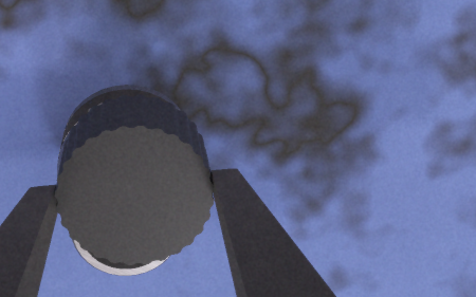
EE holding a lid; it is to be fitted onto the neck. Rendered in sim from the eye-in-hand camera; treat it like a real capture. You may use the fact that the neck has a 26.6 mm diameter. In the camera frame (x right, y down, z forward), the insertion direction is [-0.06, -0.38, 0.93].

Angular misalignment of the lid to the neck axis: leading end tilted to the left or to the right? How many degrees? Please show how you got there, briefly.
Leading end at (135, 161)
10 mm back along its center line: (135, 182)
If it were straight, that would be at (135, 182)
The difference has a component of 0.0 px to the right
At about 4.64 px/mm, that's 0.0 / 4.64 = 0.0 mm
Its rear end leans asin(0.0 / 10) = 0° that way
Answer: 0°

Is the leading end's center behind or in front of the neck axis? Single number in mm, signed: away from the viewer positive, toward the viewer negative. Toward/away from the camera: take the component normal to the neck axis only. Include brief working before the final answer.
Leading end at (135, 161), neck at (126, 231)
Gap along the axis ≈ 1.2 mm
Pushed straight on, it lands at (135, 158)
Its miss has a component of 72.1 px toward the viewer
Scale that way ≈ 3.74 px/mm
Offset = 72.1 / 3.74 = 19.3 mm
Answer: -19.3
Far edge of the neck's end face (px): (125, 275)
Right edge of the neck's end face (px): (179, 231)
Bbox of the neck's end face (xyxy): [72, 184, 178, 275]
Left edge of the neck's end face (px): (72, 231)
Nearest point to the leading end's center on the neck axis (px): (126, 233)
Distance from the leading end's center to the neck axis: 19.4 mm
